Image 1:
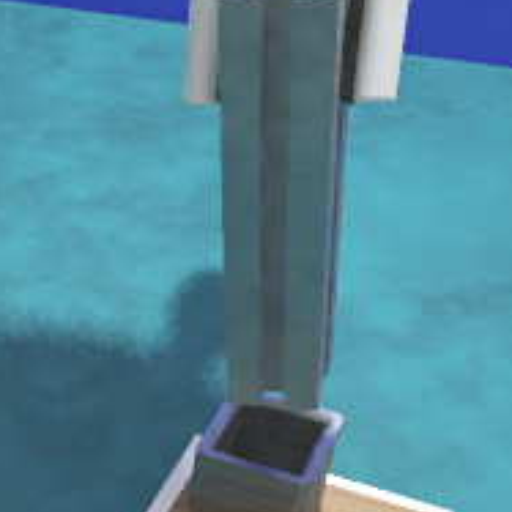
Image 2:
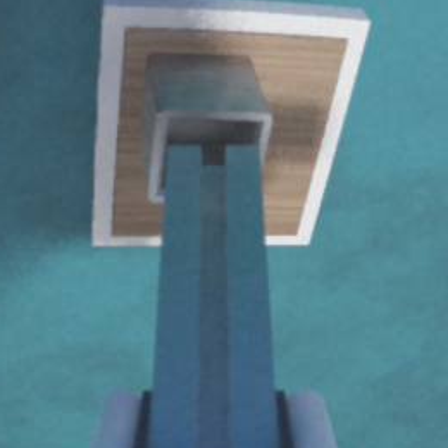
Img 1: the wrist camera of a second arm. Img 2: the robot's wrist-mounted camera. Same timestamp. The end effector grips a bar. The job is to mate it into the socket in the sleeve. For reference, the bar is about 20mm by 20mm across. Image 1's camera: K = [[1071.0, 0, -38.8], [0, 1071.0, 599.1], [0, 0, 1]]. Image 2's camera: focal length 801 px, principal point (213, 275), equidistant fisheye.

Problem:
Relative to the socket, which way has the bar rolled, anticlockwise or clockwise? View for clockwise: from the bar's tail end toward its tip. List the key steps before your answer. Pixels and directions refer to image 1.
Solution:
Across its tip, its midline runs from (236, 377) to (324, 383)
Matched to the socket, that would run from (237, 373) to (323, 387)
So it's rolled about 8° anticlockwise
Answer: Anticlockwise

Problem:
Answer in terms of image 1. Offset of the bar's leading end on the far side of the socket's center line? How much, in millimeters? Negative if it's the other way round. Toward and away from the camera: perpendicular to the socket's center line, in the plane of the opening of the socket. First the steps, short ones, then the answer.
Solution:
Image 1: tip at (279, 380), socket at (270, 432)
Image 2: tip at (213, 180), socket at (208, 159)
Let g be the gap along the axis, d the offset away from image 1's camera, and s the offset to the right in image 1
s ≈ -0.3 mm
In image 1 it looks 12.1 mm out along the axis: 0.77 g + 0.64 d = 12.1
In image 2 it looks 5.0 mm out along the axis: 0.62 g - 0.78 d + 0.08 s = 5.0
Solving: g = 12.7 mm, d = 3.6 mm
Answer: 3.6

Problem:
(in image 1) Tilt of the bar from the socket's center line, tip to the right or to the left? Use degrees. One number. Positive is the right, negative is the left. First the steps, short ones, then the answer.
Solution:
Tip at (279, 380)
50 mm back along its center line: (284, 172)
If it were straight, that would be at (322, 173)
The difference has a component of 38.1 px to the left
At about 5.26 px/mm, that's 38.1 / 5.26 = 7.2 mm
Its tail end leans asin(7.2 / 50) = 8° that way, so its tip points to the right
Answer: 8

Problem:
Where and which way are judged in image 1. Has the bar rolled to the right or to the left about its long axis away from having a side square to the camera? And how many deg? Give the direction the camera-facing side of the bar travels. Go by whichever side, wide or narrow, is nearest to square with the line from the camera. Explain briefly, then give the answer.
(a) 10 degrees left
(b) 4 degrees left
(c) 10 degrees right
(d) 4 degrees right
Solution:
Across its tip, its midline runs from (236, 377) to (324, 383)
Square to the camera, that would run from (235, 381) to (325, 378)
So it's rolled about 10° to the left
Answer: a
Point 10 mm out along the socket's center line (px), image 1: (277, 399)
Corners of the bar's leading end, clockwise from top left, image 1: (245, 352), (332, 357), (316, 411), (226, 403)
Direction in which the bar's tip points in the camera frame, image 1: [0.19, 0.67, 0.71]
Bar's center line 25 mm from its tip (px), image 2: (213, 260)
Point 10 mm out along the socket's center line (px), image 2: (214, 185)
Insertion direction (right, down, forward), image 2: [-0.14, -0.71, 0.69]
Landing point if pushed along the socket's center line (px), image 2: (205, 147)
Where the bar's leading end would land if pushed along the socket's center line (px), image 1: (270, 422)
